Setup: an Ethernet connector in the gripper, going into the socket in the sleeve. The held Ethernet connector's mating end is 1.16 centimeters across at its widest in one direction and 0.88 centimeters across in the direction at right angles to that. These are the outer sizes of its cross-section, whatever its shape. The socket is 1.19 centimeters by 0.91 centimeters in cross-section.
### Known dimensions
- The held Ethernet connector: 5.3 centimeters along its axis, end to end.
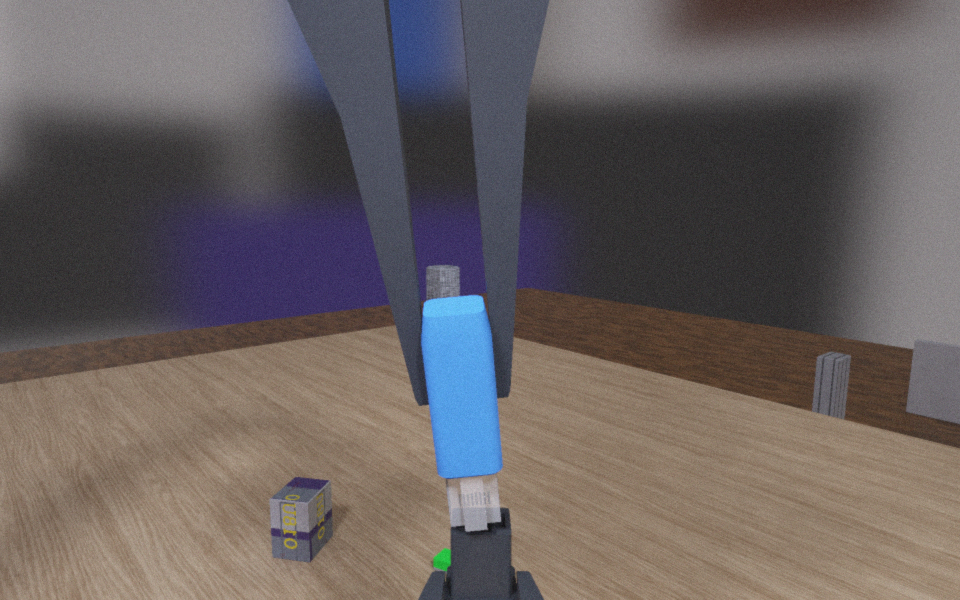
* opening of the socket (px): (480,520)
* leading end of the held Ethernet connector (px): (475,515)
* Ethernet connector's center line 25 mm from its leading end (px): (465,422)
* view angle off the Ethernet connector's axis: 52°
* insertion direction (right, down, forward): [0.00, 0.99, 0.13]
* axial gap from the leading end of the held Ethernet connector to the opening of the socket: 3.1 mm
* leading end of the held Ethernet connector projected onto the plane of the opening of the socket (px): (475,528)
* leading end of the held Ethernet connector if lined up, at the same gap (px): (480,508)
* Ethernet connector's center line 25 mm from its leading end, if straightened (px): (475,413)

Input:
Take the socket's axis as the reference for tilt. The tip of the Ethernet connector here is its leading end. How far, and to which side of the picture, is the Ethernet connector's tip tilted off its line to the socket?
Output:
5° to the right

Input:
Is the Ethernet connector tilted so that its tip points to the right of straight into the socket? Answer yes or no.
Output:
yes

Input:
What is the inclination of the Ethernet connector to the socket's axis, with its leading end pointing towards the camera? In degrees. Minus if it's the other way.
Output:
-11

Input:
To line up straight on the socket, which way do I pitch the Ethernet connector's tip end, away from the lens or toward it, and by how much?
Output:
Toward the lens, 11°

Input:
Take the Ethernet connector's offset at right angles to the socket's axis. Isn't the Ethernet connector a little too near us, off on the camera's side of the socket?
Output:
Yes

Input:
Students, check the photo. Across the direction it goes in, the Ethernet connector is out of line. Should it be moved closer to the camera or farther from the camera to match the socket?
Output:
Farther
